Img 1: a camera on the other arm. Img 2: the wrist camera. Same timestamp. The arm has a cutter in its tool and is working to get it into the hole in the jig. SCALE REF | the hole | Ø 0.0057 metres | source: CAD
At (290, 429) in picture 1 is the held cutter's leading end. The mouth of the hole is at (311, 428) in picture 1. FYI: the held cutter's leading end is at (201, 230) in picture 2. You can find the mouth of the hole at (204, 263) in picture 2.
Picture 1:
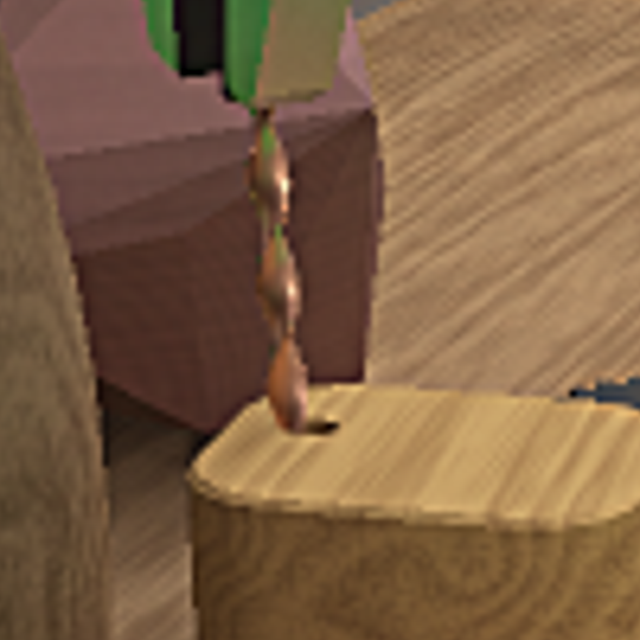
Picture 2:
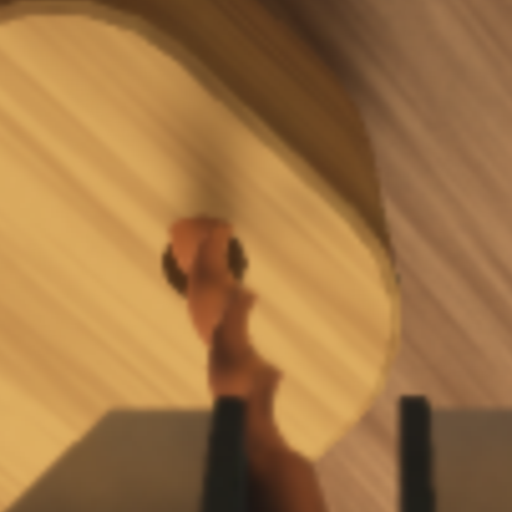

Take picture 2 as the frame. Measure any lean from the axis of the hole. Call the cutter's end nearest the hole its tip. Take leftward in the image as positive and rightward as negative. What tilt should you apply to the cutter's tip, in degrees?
-6.2°
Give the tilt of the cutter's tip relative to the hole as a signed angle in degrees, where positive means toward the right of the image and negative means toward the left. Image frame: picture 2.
-6.2°
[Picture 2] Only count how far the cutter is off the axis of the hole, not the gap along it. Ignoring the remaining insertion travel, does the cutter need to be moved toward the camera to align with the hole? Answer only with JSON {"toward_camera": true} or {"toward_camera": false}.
{"toward_camera": false}
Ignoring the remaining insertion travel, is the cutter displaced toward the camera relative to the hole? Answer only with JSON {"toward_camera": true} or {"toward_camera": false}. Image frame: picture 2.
{"toward_camera": true}
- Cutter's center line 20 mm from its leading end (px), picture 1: (273, 240)
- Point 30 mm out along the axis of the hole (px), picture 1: (302, 147)
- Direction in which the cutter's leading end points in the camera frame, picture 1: [0.07, 0.93, 0.36]
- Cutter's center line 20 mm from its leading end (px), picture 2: (239, 359)
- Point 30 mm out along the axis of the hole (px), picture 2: (208, 478)
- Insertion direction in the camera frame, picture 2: [-0.06, -0.48, 0.87]
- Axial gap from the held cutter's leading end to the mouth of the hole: 0.4 mm
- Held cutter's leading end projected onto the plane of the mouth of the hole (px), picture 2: (201, 227)
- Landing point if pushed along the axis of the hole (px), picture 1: (290, 432)
